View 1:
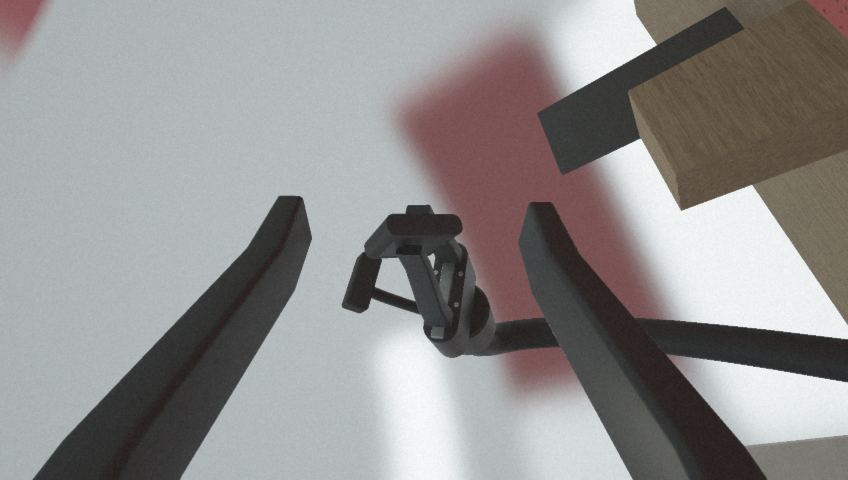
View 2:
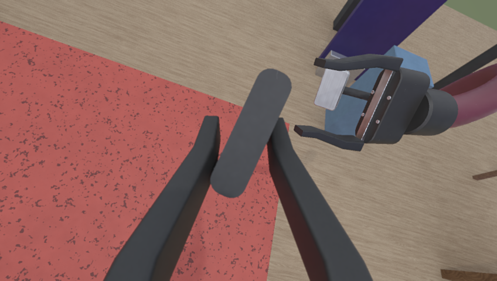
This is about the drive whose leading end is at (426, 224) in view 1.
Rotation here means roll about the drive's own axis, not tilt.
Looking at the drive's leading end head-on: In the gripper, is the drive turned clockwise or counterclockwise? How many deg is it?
24 deg counterclockwise
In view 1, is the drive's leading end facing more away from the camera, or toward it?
toward
